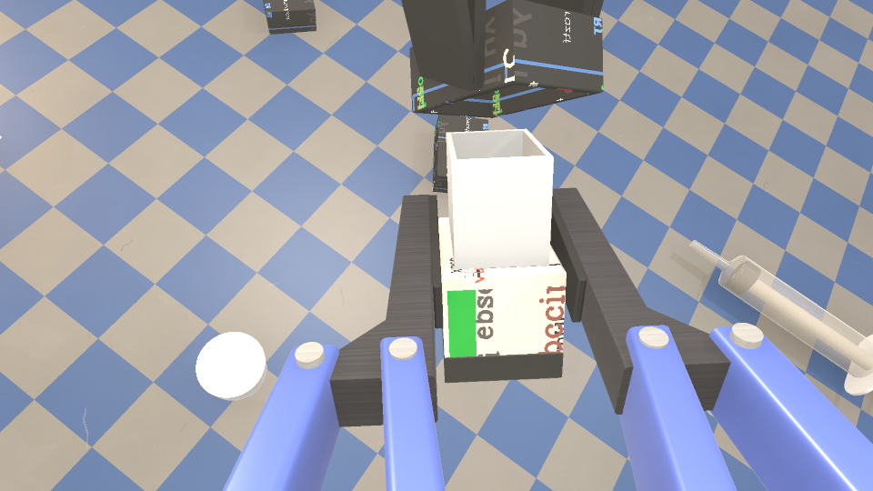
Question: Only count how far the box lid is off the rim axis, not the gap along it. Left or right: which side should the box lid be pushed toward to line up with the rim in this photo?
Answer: left
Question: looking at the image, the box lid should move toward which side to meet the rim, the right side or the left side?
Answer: the left side
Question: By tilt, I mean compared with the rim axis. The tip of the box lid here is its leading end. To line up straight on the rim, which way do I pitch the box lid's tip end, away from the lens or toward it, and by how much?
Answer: Away from the lens, 17.6°
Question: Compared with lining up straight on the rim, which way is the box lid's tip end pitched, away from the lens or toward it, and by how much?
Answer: Toward the lens, 17.6°
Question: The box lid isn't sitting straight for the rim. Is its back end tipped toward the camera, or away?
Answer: Away
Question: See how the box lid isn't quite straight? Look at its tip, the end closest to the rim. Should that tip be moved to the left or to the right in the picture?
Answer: Left
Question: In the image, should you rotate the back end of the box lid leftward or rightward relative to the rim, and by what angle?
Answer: Rightward, 1.9°
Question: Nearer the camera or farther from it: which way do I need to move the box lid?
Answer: Nearer the camera.
